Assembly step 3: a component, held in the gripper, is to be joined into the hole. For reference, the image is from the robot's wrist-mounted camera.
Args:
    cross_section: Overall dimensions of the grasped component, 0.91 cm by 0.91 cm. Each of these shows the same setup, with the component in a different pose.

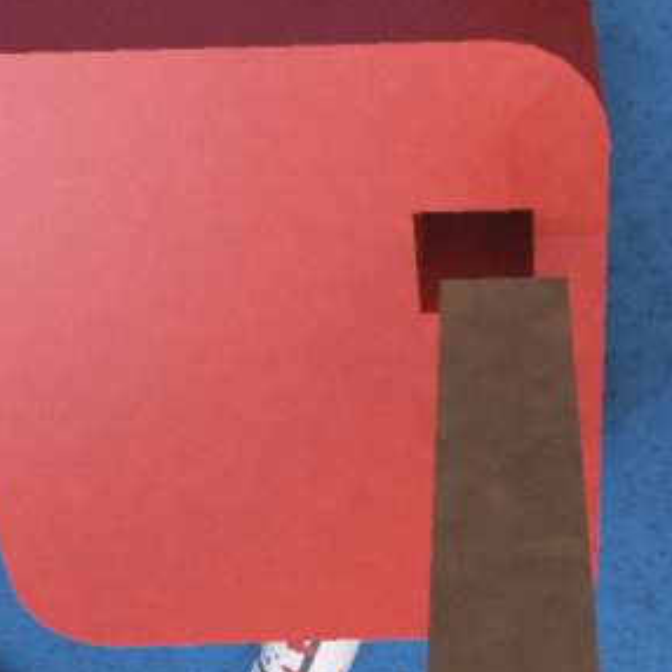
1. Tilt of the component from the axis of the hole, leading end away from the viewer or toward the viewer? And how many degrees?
away, 1°

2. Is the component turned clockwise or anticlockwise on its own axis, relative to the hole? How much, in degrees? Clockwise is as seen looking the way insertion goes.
0°

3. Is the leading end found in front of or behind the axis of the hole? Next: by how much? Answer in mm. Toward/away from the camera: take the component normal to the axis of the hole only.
in front, 1.2 mm

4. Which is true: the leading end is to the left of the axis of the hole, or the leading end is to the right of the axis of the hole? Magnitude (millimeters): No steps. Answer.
right, 2.3 mm

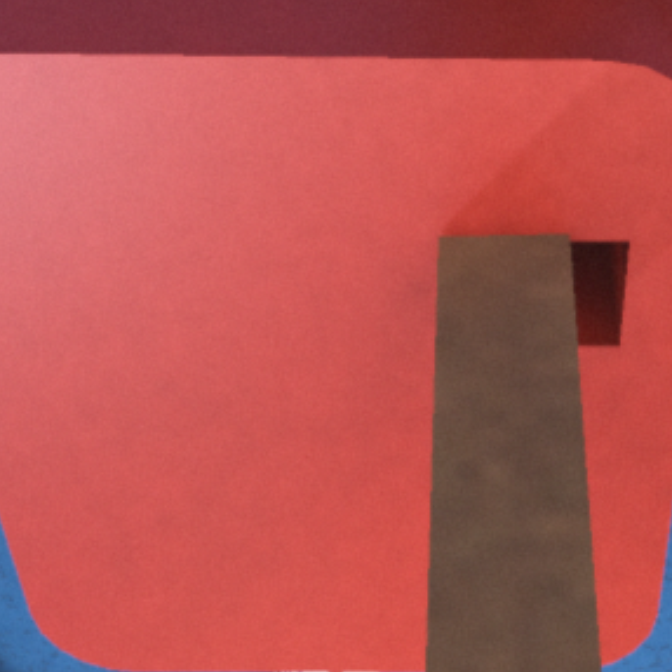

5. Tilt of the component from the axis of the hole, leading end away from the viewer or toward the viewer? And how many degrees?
0°

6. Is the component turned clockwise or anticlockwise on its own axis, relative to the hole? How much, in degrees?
anticlockwise, 2°

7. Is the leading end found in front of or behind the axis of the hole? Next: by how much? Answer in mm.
in front, 1.2 mm

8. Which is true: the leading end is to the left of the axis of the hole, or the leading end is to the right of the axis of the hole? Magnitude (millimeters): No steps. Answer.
left, 3.9 mm

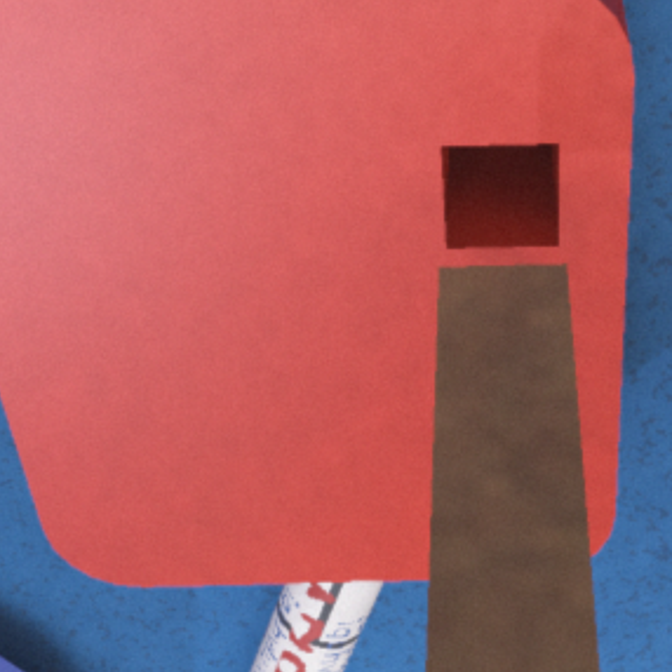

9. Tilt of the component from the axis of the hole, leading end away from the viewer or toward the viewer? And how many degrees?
0°

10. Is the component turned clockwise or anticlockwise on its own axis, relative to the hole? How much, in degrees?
0°

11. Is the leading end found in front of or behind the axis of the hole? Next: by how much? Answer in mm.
0.0 mm

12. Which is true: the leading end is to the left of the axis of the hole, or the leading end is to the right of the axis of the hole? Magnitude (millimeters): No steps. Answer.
0.0 mm

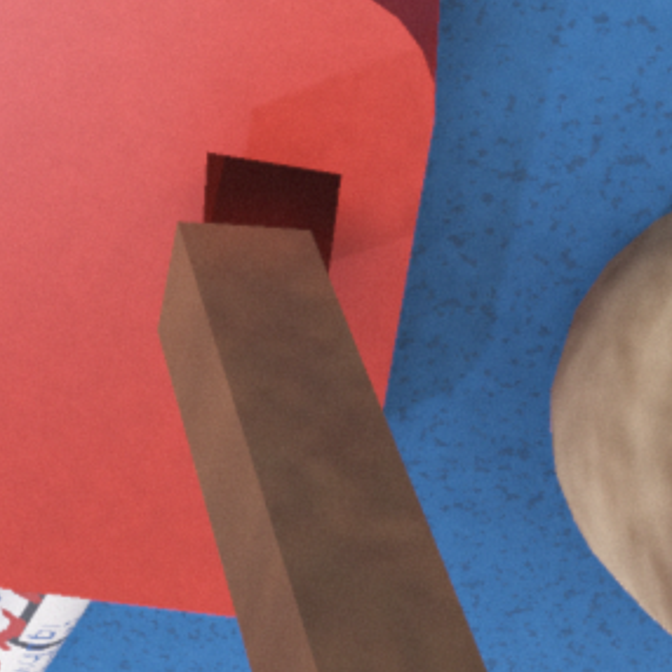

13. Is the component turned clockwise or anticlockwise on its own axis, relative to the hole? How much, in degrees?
clockwise, 7°

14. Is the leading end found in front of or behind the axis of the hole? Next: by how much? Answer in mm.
behind, 0.8 mm

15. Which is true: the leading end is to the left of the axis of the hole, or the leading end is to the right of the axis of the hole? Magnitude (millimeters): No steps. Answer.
left, 1.8 mm

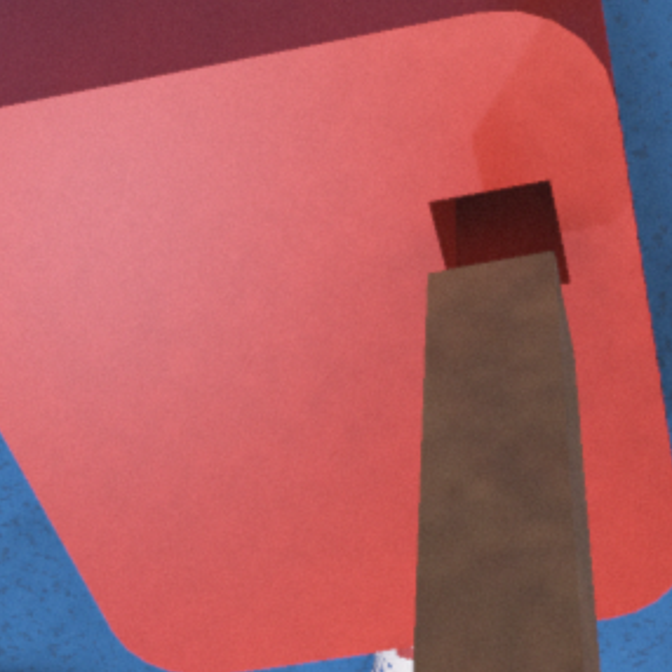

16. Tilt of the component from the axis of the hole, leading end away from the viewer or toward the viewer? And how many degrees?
0°

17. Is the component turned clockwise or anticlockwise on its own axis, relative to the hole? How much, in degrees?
0°

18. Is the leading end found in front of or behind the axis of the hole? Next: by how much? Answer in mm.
behind, 0.1 mm

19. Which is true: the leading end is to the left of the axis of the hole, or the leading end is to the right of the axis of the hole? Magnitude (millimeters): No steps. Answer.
0.0 mm
